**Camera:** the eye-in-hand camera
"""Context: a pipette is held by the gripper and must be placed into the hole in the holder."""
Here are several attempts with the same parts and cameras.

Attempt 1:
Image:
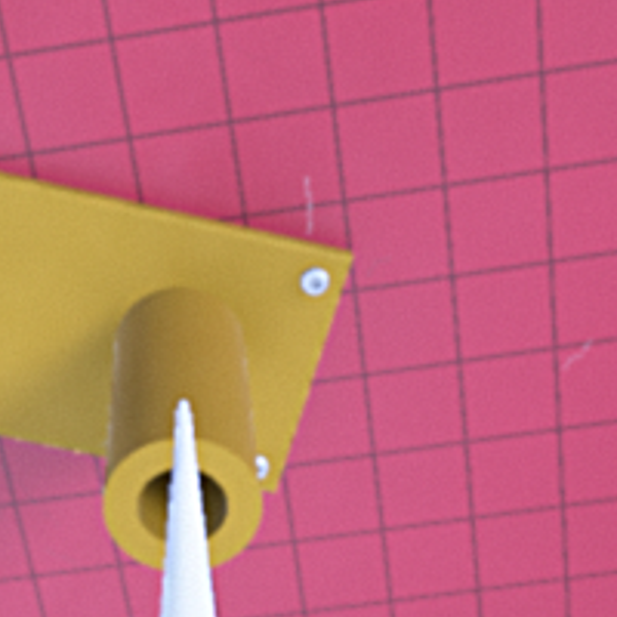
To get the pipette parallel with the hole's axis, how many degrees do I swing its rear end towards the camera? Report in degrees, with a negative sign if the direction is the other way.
5
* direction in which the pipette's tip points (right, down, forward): [0.01, -0.49, 0.87]

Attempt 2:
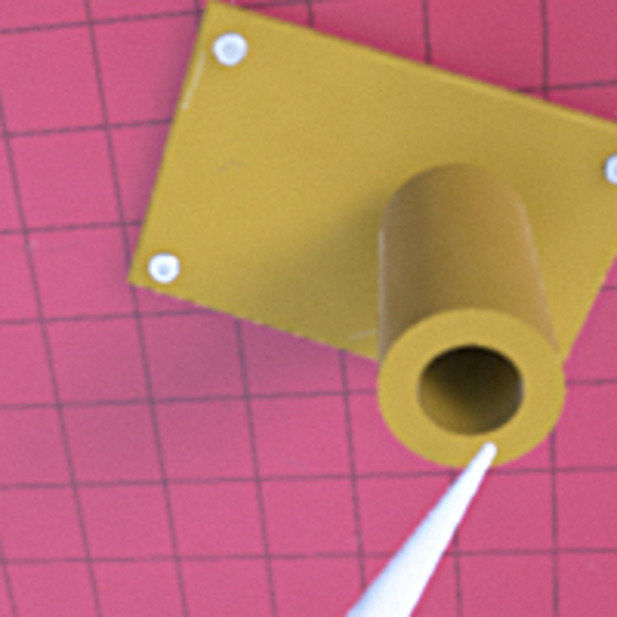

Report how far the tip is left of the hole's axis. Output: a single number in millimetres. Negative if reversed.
-1.6
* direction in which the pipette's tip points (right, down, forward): [0.52, -0.41, 0.74]

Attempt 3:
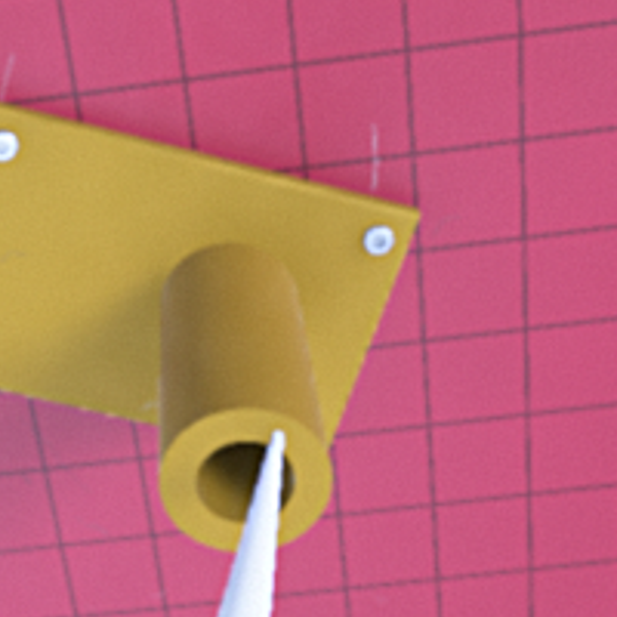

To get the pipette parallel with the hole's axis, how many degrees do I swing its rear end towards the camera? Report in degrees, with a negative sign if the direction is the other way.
-2

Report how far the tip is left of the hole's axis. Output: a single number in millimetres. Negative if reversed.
-4.9
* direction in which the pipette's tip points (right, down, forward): [0.18, -0.43, 0.88]

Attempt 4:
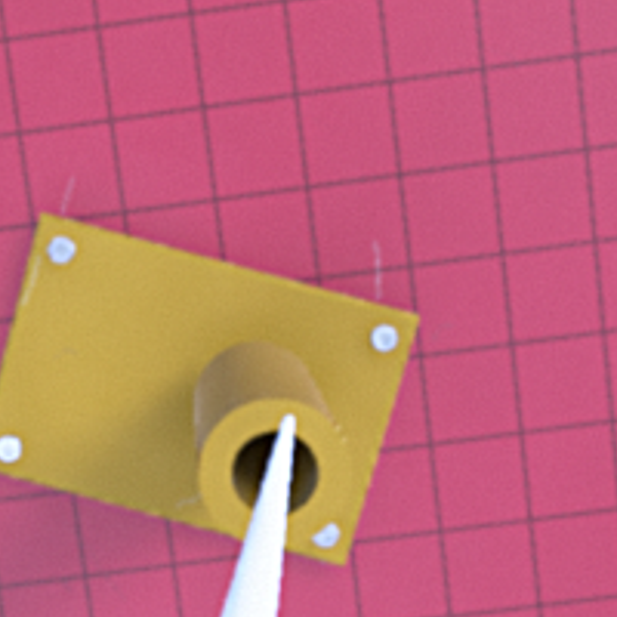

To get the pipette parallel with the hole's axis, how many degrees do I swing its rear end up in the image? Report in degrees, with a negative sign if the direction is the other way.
20

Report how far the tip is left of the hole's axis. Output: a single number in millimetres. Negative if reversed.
0.4
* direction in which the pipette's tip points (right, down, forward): [0.20, -0.46, 0.86]

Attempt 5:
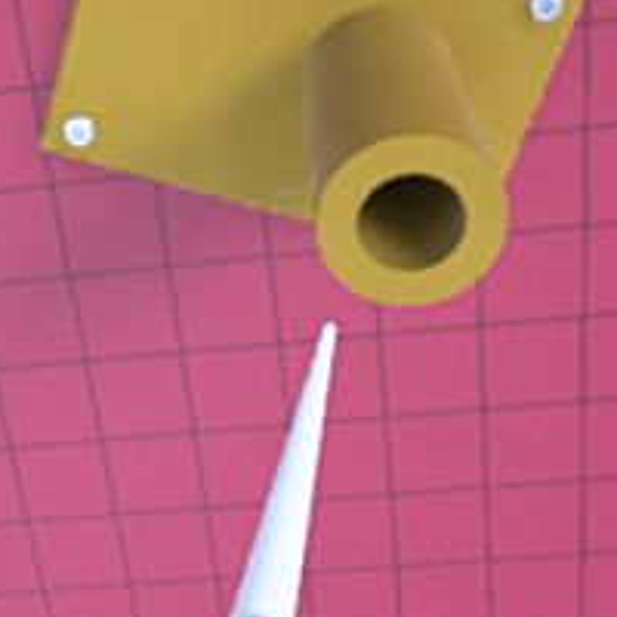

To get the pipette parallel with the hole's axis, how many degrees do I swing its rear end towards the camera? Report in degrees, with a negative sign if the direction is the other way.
11

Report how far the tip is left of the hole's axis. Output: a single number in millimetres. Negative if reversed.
11.8
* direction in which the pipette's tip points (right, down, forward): [0.25, -0.65, 0.71]

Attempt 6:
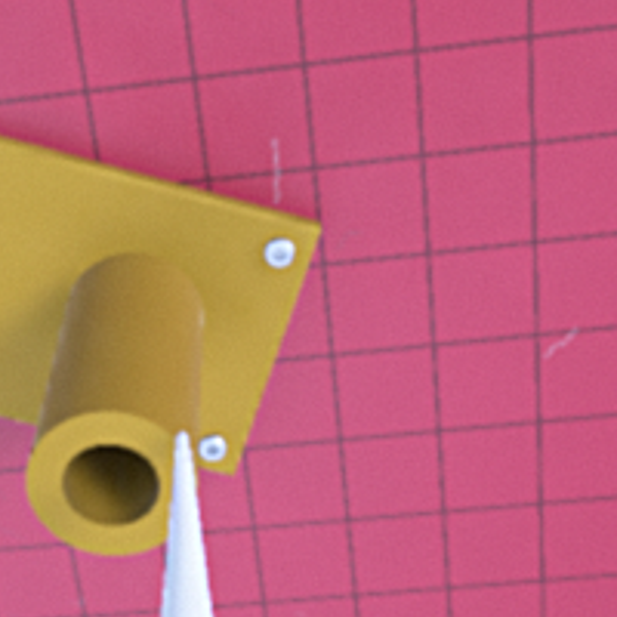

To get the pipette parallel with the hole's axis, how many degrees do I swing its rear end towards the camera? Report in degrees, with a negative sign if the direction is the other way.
-1

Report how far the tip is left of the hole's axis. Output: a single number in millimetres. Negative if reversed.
-8.8
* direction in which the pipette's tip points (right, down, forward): [0.01, -0.42, 0.91]

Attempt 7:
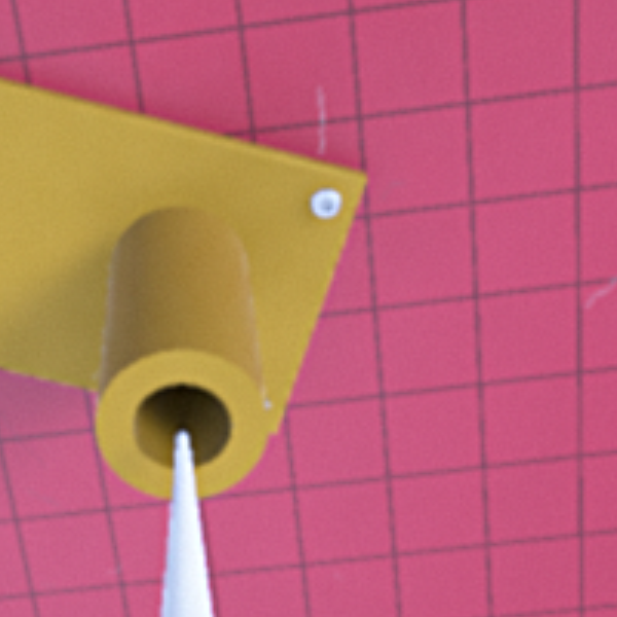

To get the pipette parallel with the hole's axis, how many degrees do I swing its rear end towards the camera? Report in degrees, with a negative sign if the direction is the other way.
0

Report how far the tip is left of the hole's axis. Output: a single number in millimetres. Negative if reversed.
0.0
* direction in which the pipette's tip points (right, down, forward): [0.01, -0.42, 0.91]

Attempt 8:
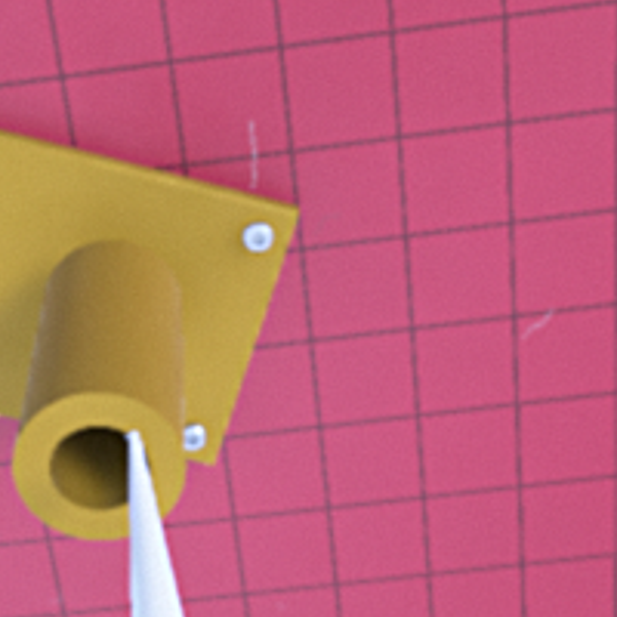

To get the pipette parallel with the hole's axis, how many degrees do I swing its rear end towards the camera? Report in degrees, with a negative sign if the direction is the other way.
0

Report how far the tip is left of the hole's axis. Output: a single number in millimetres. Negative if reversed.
-4.2
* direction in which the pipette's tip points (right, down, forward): [-0.08, -0.43, 0.90]
